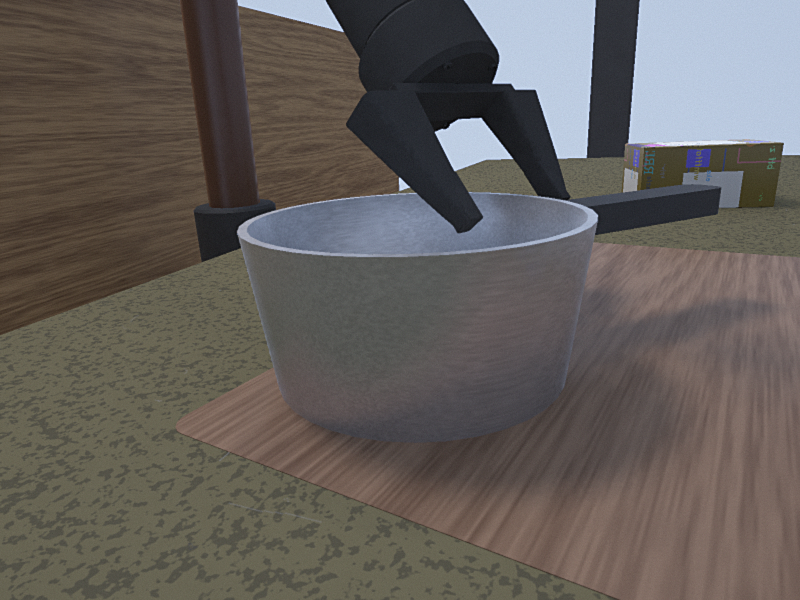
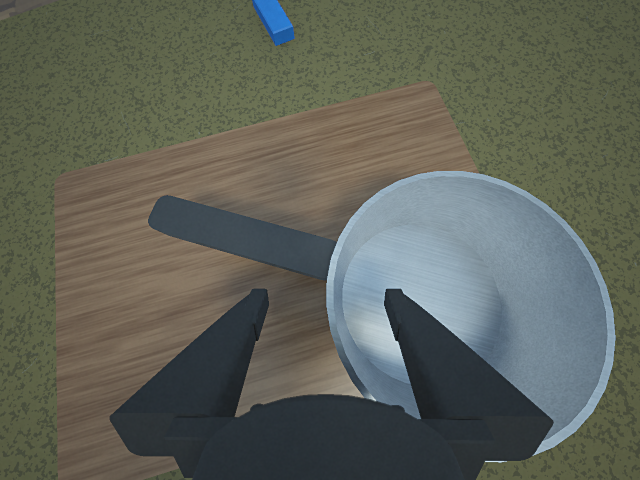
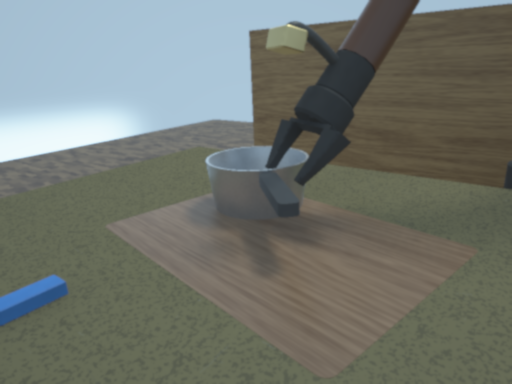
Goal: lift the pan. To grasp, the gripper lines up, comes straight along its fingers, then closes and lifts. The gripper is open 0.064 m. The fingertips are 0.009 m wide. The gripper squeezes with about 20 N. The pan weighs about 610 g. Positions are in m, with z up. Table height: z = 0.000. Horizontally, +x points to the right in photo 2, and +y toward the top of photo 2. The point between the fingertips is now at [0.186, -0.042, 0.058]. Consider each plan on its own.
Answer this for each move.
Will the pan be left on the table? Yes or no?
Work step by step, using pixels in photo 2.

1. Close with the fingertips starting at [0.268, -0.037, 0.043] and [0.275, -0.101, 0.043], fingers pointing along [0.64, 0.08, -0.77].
Open fingertips: [461, 288] and [492, 408]
Their height above the table: 0.043 m
Way in: a finger hits the pan at [471, 453].
Answer: Yes

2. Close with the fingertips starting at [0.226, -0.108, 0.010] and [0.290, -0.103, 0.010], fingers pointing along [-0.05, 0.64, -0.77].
Open fingertips: [387, 399] and [482, 392]
Their height above the table: 0.010 m
Way in: clear.
The fingers overlap it by 0.007 m from their tips.
They only catch its edge, so the first finger pushes it aside.
Answer: Yes
